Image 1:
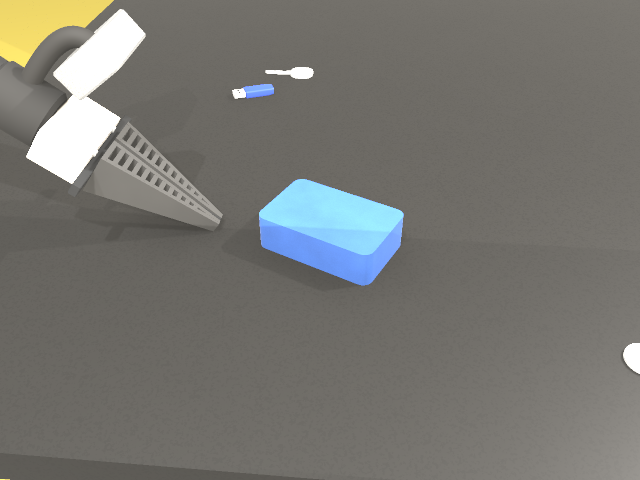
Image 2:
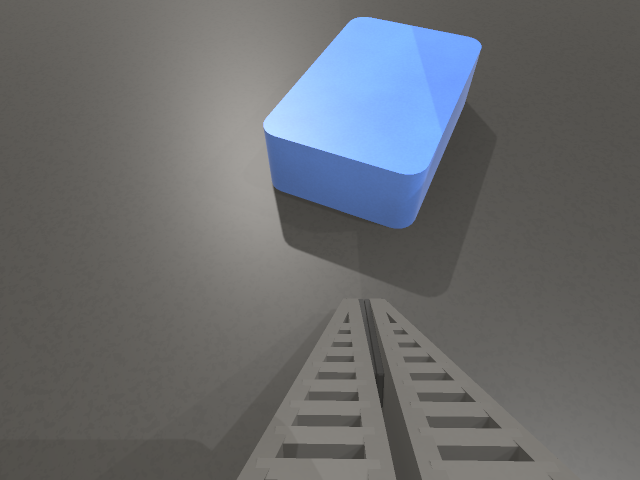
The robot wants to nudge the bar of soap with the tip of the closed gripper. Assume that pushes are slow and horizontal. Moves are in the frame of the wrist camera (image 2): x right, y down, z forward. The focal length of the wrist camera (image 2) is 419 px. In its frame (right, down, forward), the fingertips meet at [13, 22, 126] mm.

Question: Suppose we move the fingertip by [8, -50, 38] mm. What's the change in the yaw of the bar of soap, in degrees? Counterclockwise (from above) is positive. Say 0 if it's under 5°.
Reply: 0
